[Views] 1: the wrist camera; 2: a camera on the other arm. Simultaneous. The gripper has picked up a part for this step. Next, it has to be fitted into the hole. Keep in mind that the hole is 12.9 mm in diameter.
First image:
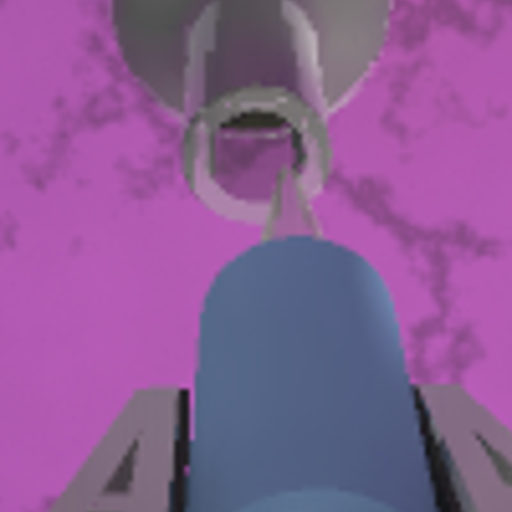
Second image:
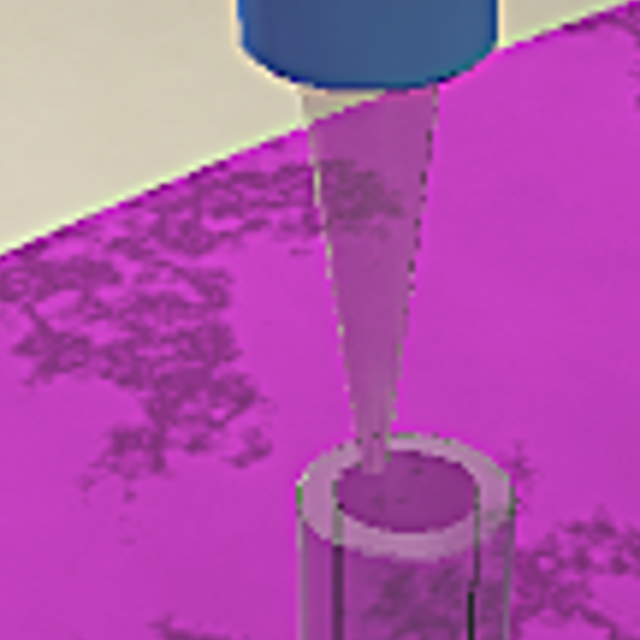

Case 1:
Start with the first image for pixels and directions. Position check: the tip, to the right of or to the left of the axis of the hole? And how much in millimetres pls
Right, 4 mm
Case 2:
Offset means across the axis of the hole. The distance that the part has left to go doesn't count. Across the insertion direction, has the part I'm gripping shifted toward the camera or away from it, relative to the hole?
It has shifted away from the camera.
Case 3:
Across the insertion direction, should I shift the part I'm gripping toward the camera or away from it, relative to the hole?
I should shift it toward the camera.
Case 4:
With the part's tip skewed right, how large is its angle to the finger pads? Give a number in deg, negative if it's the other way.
1
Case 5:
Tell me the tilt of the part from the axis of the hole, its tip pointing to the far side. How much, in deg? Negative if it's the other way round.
3
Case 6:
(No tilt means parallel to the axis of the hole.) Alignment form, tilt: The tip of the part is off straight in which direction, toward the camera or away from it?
The tip is off straight by 3° away from the camera.
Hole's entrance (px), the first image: (256, 157)
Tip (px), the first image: (287, 173)
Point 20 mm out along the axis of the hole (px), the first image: (258, 227)
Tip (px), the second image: (373, 466)
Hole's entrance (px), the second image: (407, 490)
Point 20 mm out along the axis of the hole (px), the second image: (410, 291)
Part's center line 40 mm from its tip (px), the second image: (369, 57)
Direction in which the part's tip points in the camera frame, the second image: [0.05, 0.71, 0.71]
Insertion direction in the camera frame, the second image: [0.03, 0.74, 0.67]
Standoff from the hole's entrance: 0 mm
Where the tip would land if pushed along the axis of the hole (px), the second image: (372, 468)
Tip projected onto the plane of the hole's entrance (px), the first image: (287, 172)
